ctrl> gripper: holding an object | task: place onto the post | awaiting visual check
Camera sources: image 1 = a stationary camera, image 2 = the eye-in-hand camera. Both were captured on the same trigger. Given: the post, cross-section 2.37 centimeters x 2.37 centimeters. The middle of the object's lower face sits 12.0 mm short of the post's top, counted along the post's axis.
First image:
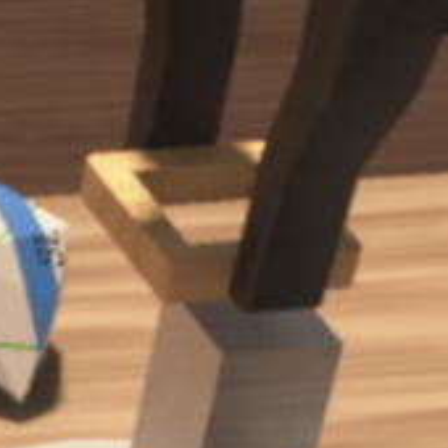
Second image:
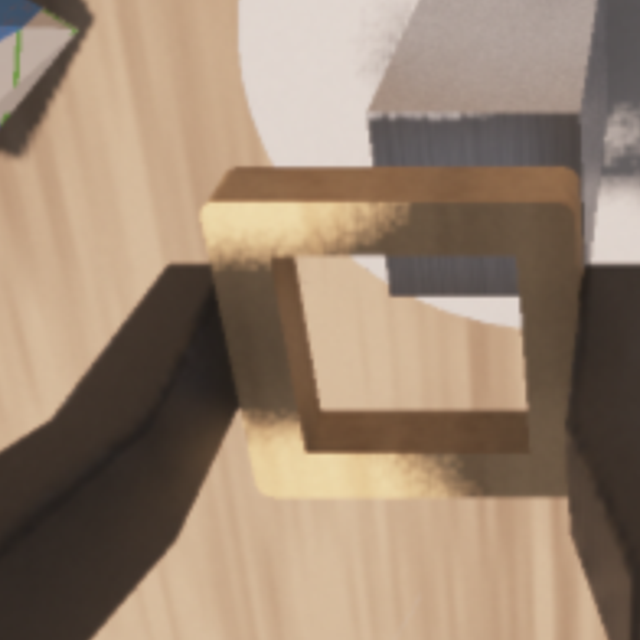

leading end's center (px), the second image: [418, 318]
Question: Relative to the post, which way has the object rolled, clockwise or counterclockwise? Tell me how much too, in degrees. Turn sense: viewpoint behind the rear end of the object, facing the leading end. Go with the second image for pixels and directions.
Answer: 0°
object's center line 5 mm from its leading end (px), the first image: [219, 217]
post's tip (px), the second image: [481, 208]
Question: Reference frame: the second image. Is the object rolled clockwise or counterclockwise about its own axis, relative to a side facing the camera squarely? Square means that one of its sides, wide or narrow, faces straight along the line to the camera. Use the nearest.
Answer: counterclockwise
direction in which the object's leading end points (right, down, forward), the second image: [0.00, -0.54, 0.84]
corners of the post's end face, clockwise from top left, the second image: [365, 112], [579, 112], [587, 296], [389, 296]
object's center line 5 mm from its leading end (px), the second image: [410, 342]
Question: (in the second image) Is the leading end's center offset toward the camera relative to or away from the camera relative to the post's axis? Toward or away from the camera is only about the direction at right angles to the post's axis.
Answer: away
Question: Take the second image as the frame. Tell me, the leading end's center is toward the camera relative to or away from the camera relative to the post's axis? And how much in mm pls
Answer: 9 mm away
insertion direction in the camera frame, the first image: [-0.08, 0.83, 0.55]
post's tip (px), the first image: [254, 312]
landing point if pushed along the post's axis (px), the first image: [201, 297]
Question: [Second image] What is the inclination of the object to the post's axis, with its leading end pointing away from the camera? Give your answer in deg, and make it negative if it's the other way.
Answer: 0
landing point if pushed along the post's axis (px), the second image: [433, 265]
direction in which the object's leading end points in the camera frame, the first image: [-0.08, 0.83, 0.55]
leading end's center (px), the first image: [214, 241]
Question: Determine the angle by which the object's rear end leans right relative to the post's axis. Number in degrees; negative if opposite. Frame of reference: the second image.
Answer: 0
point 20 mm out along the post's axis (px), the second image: [457, 296]
